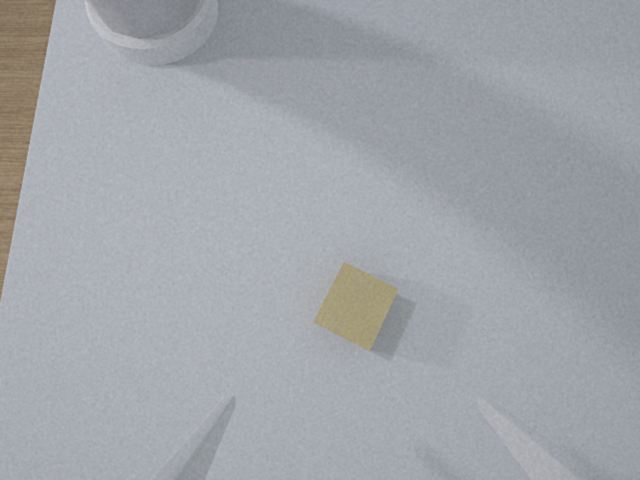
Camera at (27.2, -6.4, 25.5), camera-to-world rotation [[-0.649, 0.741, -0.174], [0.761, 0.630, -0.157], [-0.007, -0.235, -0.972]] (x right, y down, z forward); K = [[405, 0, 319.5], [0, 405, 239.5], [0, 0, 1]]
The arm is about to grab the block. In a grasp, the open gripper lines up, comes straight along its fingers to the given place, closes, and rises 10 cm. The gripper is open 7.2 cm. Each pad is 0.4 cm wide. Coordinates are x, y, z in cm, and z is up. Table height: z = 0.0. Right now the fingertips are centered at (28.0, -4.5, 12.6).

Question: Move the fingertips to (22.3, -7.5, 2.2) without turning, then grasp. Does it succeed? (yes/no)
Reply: no

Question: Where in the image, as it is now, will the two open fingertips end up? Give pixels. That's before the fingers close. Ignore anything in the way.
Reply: (301, 258) and (425, 259)

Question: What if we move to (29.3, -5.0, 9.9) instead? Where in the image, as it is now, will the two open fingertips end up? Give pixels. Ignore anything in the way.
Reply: (213, 410) and (415, 410)

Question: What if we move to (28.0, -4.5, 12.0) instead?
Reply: (239, 398) and (470, 399)

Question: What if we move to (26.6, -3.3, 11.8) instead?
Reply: (298, 388) and (525, 389)

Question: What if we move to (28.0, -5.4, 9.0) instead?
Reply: (237, 370) and (422, 370)

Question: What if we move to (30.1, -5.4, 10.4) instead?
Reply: (187, 422) and (395, 423)

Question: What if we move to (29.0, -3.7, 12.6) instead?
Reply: (230, 447) and (478, 448)

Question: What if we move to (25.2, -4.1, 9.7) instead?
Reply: (310, 337) and (501, 338)

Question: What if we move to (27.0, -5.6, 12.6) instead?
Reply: (230, 351) and (466, 352)
